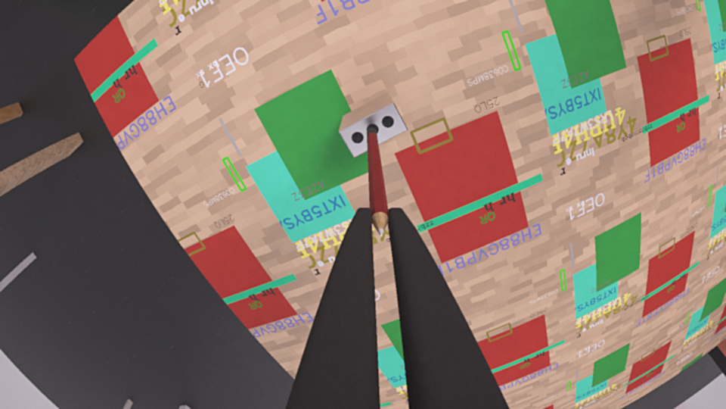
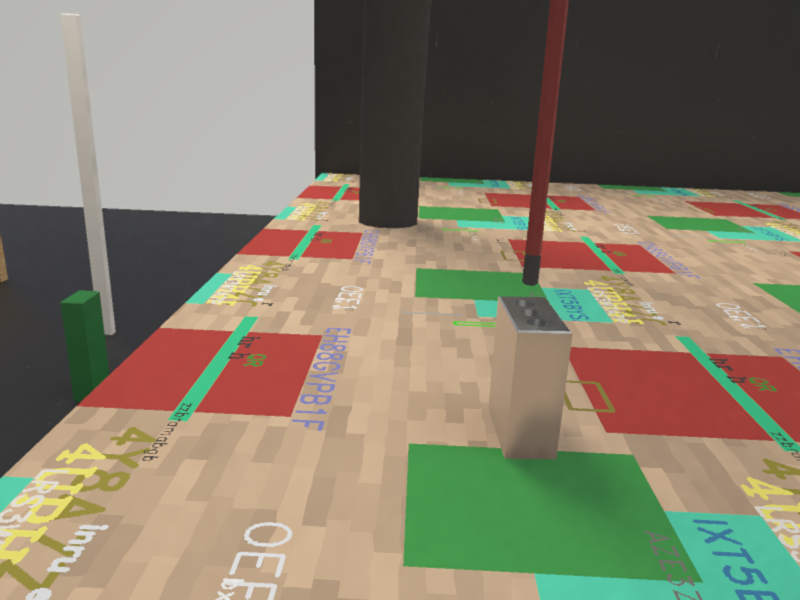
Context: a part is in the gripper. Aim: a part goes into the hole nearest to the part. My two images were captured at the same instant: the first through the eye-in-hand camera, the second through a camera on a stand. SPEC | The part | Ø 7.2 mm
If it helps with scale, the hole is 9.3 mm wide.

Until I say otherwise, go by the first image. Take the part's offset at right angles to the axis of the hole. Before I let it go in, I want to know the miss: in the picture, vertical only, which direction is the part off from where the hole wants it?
Up
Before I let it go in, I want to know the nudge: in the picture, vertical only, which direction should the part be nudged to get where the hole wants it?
Down
